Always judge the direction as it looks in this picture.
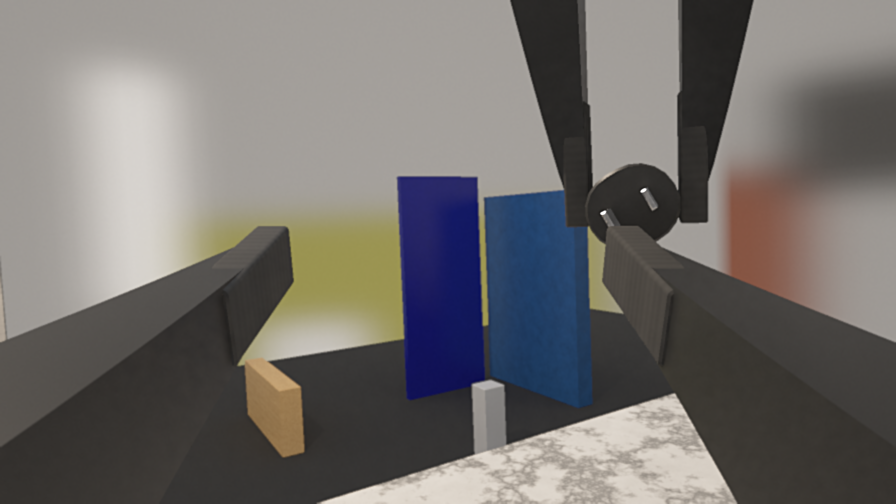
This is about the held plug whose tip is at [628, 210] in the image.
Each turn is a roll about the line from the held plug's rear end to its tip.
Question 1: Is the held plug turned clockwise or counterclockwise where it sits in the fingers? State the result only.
counterclockwise
